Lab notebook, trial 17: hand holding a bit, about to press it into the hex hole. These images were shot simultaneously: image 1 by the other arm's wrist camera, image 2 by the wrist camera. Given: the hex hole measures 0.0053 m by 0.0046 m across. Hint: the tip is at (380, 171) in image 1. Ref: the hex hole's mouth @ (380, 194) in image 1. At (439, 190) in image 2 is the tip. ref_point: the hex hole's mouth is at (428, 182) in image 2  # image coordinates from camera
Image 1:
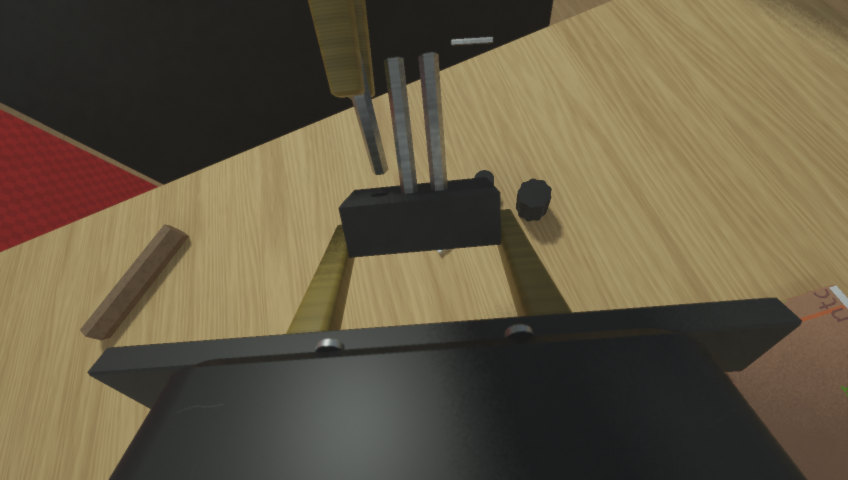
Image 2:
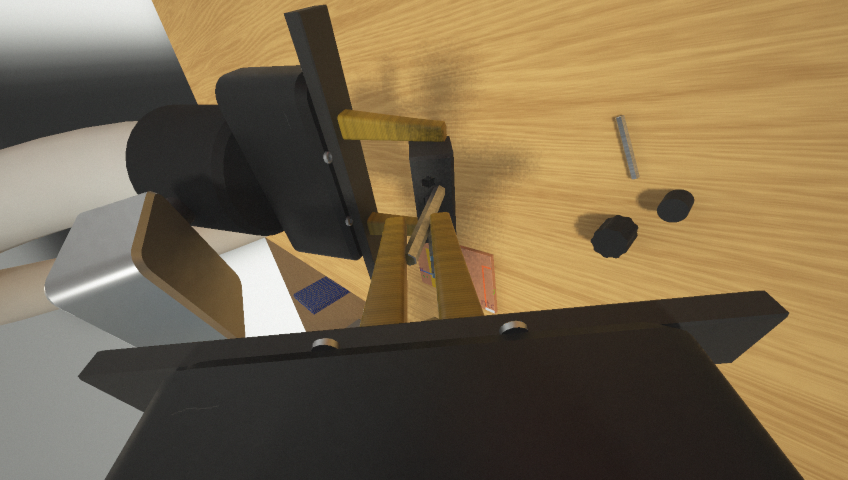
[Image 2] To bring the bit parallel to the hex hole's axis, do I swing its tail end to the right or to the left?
right
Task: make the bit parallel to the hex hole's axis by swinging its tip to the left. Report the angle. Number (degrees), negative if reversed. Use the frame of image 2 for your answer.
17
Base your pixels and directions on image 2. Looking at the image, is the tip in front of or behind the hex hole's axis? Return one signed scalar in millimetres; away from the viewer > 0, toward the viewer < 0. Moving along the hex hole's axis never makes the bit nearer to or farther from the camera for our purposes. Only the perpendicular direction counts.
1
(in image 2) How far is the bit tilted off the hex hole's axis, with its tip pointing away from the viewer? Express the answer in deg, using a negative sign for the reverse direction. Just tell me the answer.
3
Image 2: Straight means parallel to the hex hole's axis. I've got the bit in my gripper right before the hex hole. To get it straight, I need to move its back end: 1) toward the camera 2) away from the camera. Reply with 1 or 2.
2
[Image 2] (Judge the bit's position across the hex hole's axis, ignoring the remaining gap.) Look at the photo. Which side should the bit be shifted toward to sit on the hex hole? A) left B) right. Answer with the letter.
A
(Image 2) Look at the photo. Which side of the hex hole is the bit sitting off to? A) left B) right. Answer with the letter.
B
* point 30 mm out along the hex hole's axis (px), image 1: (360, 73)
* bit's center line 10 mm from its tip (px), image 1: (371, 137)
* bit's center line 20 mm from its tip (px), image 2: (425, 222)
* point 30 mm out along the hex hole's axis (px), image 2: (433, 233)
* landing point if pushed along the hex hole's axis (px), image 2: (438, 182)
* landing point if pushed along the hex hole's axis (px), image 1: (383, 190)
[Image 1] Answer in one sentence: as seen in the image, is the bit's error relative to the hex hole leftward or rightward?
Its error is rightward.
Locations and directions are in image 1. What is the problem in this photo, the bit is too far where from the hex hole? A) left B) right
B
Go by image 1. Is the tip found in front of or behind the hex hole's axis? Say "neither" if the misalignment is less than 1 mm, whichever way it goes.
behind
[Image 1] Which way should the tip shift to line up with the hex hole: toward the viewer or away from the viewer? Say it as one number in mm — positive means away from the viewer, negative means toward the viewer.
-4
